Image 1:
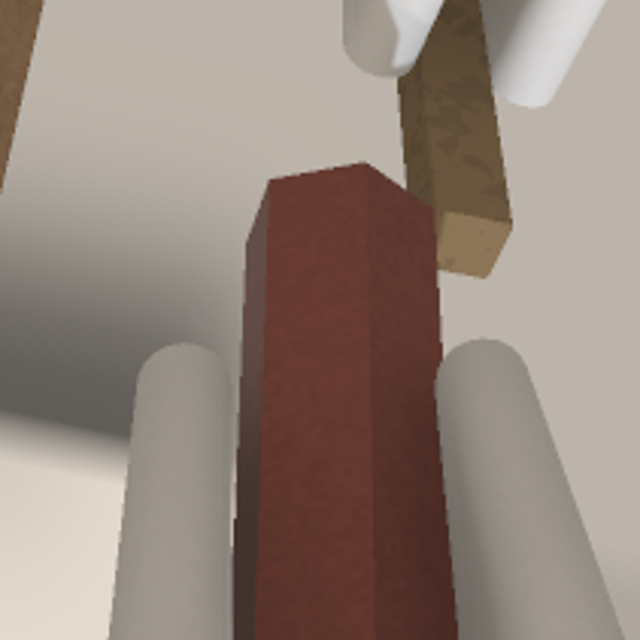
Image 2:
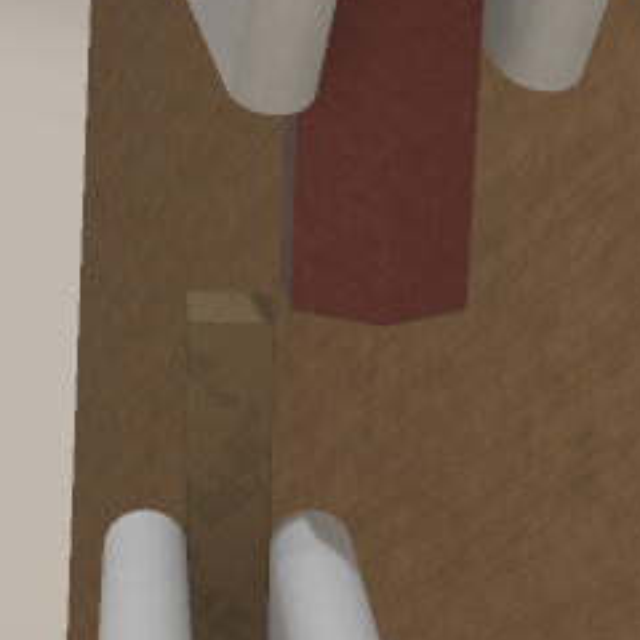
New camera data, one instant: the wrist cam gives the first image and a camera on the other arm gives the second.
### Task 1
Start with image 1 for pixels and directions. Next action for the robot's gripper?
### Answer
Swing the held adapter's back end 3.1° closer to the camera, pivoting on its leading end. Shift the held adapter 9 mm right and 5 mm farther from the camera. Then push it straight on.

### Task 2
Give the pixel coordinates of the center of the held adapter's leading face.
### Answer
[339, 223]

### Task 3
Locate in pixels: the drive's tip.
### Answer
[462, 245]

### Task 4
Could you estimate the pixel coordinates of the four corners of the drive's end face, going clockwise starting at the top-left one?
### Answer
[436, 209], [514, 224], [487, 279], [411, 265]

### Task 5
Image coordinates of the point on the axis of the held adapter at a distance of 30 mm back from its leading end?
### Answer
[341, 581]

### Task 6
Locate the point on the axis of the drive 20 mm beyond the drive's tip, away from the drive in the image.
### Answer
[487, 456]

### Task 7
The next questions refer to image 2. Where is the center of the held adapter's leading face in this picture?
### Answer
[370, 295]

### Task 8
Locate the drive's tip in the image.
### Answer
[230, 306]

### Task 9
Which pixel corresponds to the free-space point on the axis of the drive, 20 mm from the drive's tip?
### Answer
[233, 46]

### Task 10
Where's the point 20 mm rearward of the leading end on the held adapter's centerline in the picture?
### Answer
[381, 29]

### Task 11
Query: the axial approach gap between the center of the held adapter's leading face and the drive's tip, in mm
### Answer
1 mm

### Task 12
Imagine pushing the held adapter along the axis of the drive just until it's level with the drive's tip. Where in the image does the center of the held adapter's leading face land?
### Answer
[369, 312]

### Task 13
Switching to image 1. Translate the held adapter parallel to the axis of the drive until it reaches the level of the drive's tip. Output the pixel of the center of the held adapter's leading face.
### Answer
[338, 211]

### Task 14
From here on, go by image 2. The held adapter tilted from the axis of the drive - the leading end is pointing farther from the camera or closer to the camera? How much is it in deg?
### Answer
Closer, 3.7°

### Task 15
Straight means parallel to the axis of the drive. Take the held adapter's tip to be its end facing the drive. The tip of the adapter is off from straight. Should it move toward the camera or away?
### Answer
away
